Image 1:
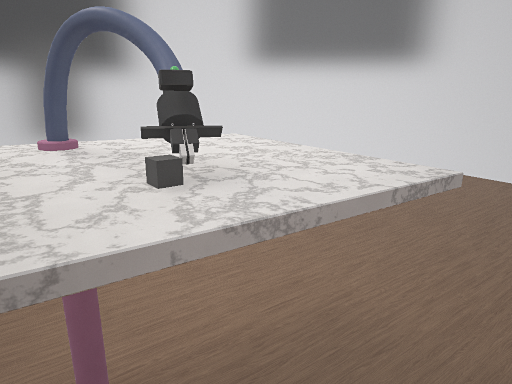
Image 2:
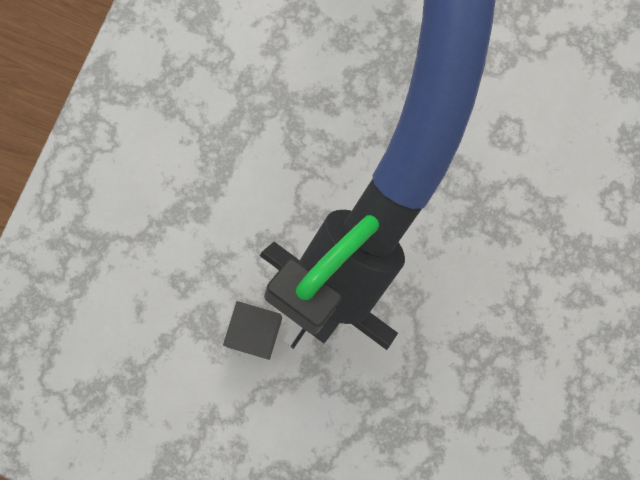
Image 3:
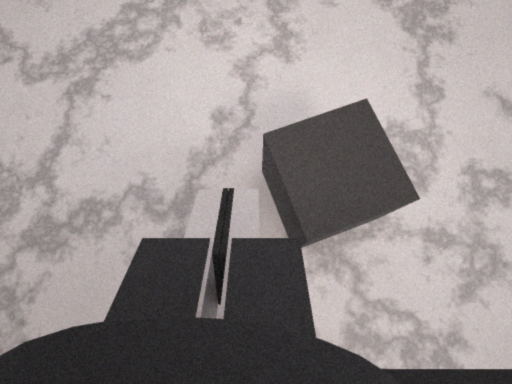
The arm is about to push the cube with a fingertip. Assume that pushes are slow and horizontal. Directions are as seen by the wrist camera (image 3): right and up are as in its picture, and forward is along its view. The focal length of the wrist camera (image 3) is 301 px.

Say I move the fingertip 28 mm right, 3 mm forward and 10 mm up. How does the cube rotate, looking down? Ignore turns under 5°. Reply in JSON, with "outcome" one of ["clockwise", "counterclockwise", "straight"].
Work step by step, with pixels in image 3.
The push goes from (230, 212) to (307, 184).
In image 3, it goes mostly right.
The center of mass is at (326, 182). Projected to the push's height, it's at (333, 173).
The push's line passes through the center of mass.
Pushing right, through the center of mass, slides it with almost no turn.
Answer: {"outcome": "straight"}

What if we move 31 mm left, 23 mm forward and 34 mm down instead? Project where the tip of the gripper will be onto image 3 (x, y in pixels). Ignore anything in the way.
(163, 287)

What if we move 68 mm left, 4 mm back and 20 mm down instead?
(35, 269)

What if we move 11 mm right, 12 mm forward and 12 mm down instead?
(261, 240)

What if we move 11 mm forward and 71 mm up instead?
(232, 32)
